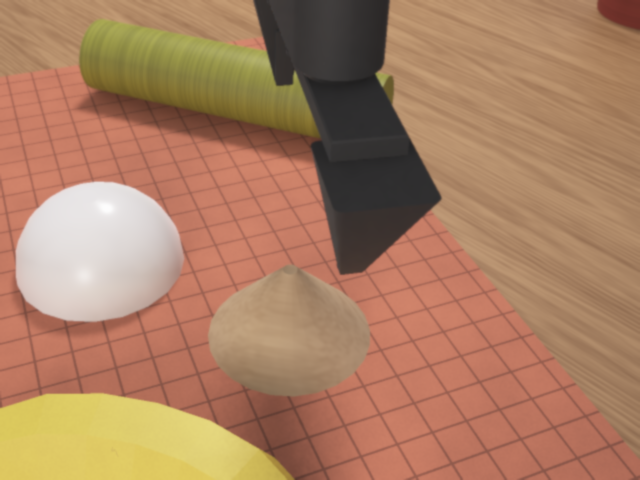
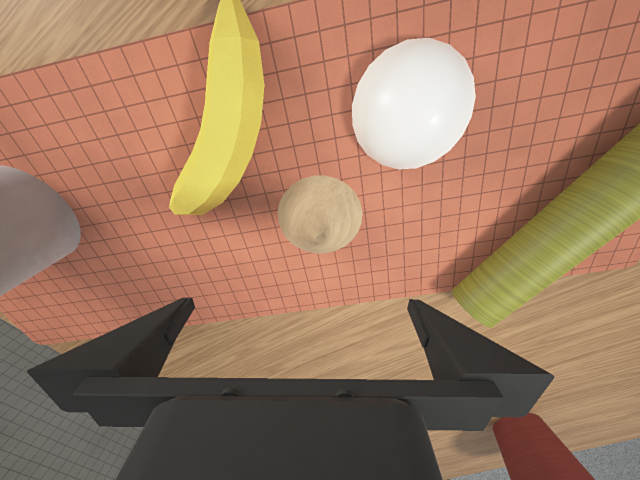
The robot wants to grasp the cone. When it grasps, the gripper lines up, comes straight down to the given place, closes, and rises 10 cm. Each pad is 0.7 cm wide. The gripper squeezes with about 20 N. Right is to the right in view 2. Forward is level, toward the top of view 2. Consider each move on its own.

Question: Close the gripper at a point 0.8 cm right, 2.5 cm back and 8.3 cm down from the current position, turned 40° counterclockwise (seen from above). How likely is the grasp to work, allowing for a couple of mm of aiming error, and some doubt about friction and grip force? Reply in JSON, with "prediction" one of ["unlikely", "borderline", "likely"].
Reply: {"prediction": "unlikely"}

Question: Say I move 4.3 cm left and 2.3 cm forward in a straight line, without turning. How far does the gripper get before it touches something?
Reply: All the way
